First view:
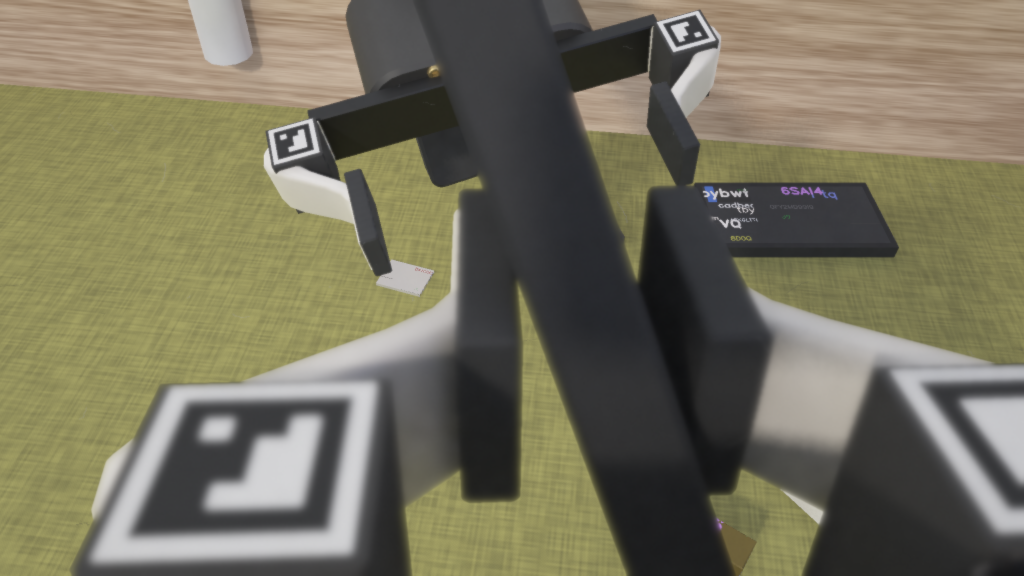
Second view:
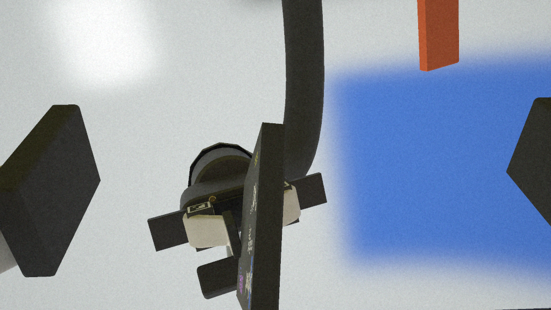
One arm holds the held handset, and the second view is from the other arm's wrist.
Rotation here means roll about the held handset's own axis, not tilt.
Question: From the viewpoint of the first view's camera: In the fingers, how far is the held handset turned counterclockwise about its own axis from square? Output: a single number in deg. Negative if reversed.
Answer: 19

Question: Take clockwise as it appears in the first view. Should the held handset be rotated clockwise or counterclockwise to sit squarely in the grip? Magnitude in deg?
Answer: Clockwise, 19°

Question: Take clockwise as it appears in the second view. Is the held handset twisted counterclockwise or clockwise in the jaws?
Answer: Clockwise
